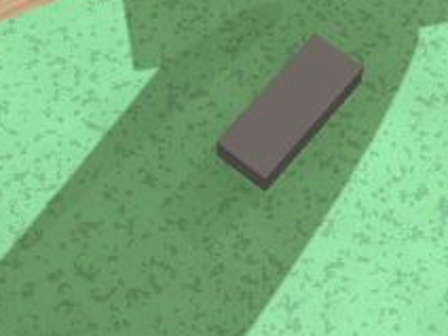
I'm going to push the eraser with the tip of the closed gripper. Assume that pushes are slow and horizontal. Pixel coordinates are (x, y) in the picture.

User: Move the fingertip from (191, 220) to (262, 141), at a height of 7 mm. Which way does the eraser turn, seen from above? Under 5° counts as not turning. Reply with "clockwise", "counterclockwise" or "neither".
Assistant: neither
